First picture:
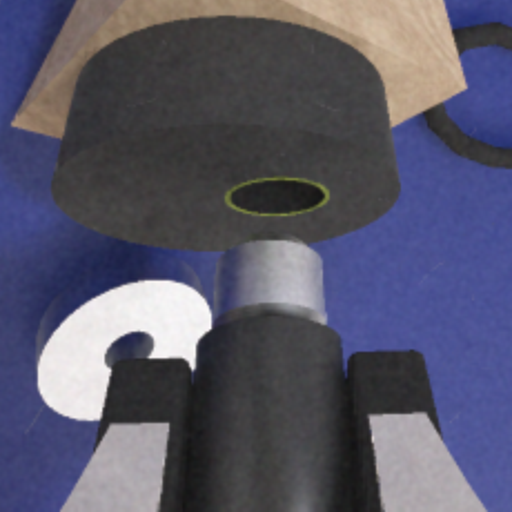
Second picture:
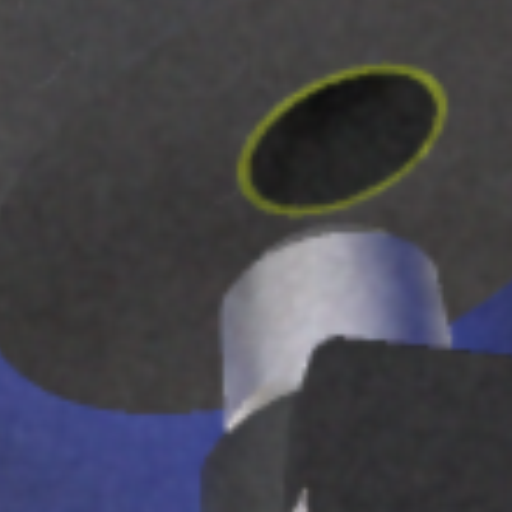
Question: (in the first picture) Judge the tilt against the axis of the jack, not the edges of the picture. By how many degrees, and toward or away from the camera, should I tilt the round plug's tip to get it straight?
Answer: 10 degrees, toward the camera.
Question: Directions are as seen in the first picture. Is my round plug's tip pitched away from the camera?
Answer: Yes.
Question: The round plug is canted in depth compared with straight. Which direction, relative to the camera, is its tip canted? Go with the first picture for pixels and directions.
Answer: Away from the camera
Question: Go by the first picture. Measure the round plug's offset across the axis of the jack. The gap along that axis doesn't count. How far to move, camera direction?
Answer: 5 mm away from the camera.
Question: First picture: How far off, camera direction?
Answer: 5 mm too close to the camera.
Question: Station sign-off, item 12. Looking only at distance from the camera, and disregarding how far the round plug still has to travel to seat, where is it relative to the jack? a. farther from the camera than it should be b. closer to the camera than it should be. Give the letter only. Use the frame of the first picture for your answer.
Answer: b
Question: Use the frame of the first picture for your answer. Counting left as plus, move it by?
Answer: -2 mm
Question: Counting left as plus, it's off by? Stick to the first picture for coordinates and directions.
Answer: 2 mm
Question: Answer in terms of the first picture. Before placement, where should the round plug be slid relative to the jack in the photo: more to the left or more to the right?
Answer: It should be slid more to the right.
